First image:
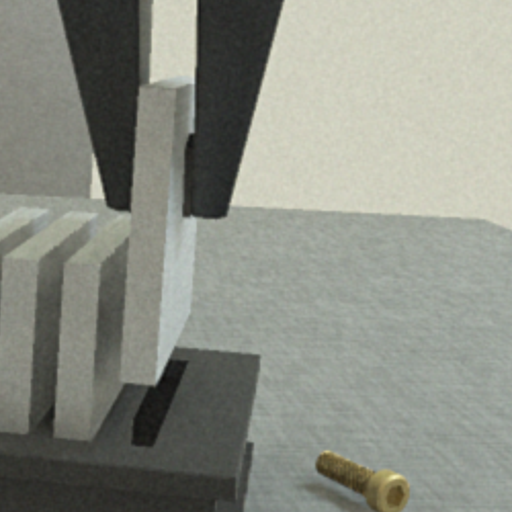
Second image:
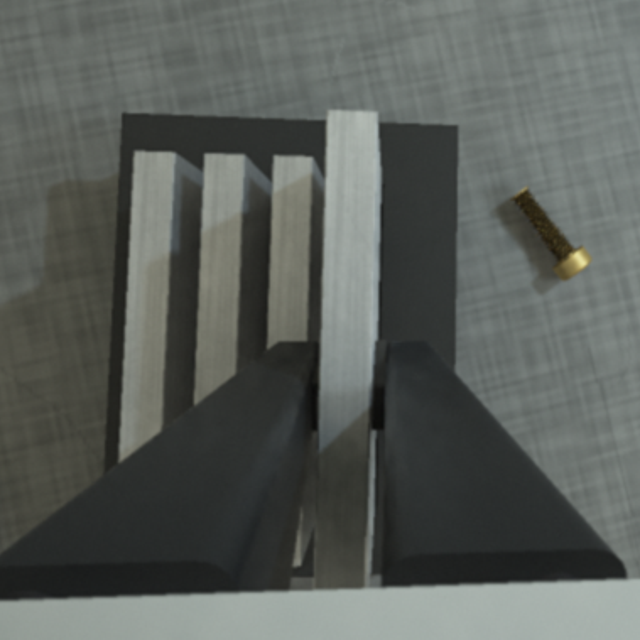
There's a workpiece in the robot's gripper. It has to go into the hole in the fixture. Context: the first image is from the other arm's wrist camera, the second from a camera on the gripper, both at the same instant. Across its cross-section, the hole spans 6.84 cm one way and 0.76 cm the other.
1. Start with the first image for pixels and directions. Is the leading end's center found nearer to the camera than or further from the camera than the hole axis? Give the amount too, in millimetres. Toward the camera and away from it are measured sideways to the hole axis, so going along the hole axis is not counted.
further, 0.4 mm

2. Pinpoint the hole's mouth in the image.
[154, 397]

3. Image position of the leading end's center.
[158, 344]

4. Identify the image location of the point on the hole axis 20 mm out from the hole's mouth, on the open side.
[161, 300]

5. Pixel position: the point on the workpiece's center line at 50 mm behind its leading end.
[176, 97]

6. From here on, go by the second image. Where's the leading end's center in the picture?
[360, 347]

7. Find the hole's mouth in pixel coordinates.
[361, 346]

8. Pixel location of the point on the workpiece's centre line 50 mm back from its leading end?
[346, 368]

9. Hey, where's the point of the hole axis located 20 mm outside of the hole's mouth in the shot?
[358, 352]

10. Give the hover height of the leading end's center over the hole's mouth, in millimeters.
11.0 mm

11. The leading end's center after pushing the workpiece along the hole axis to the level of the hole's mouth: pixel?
[362, 344]

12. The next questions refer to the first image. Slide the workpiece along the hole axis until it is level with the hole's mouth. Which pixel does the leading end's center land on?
[155, 396]

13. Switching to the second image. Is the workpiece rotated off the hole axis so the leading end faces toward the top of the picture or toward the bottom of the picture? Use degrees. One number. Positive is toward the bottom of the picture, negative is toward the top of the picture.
0
